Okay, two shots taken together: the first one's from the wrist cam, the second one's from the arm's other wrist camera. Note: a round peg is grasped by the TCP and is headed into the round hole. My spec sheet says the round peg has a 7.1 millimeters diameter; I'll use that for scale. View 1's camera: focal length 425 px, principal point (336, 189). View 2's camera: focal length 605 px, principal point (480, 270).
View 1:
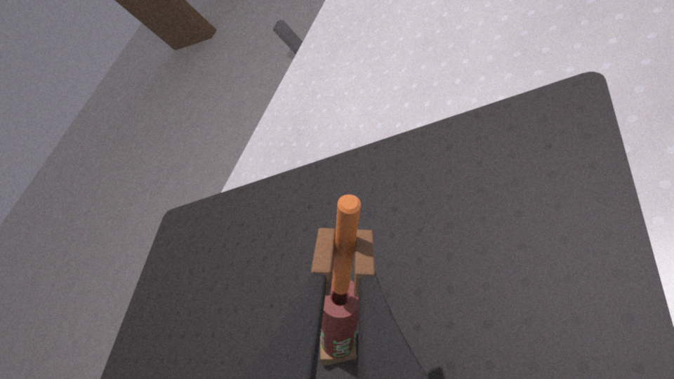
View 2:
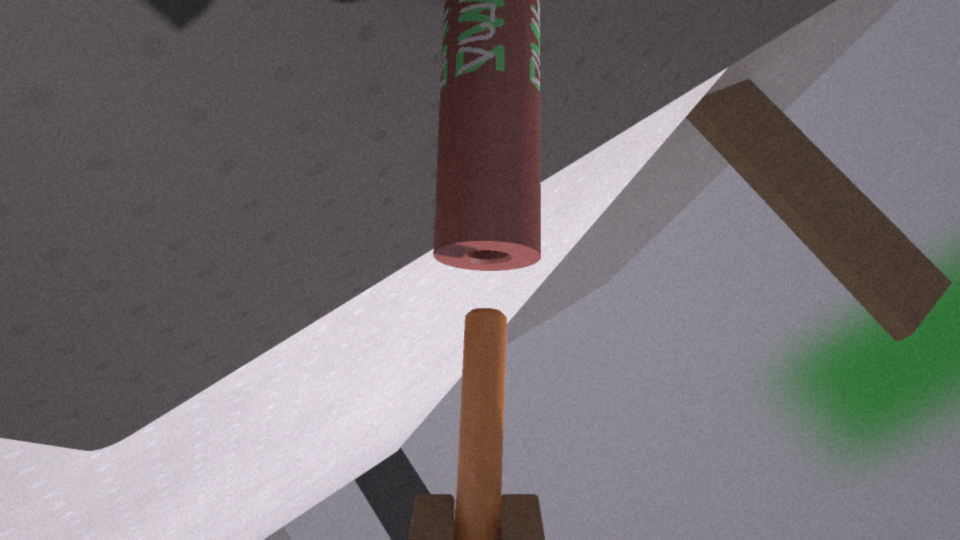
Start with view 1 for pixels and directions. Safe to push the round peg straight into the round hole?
Yes. It's lined up and straight, so push it straight in.
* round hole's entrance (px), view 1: (340, 297)
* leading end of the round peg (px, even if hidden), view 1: (340, 287)
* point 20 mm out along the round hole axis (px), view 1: (341, 276)
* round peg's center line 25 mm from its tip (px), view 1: (343, 260)
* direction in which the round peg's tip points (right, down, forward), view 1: [-0.04, 0.59, 0.80]
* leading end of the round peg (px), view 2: (486, 311)
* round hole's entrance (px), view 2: (487, 257)
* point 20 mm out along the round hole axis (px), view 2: (484, 373)
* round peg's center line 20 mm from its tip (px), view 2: (481, 432)
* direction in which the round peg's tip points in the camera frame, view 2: [0.04, -0.96, 0.27]
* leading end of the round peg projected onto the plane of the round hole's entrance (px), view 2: (487, 257)
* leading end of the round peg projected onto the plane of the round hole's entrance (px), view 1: (340, 296)
